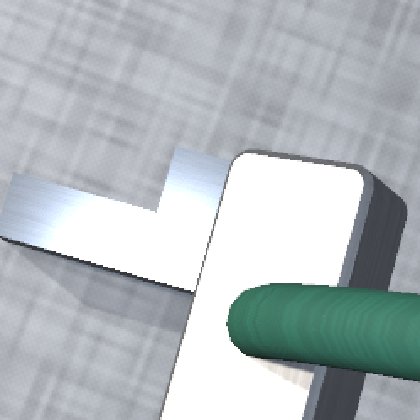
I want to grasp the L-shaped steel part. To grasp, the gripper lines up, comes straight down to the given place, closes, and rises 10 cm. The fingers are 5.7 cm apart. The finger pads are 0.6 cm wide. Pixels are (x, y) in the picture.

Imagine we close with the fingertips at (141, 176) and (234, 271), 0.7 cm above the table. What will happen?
It swings in the fingers, since they grip too far from its center of mass.
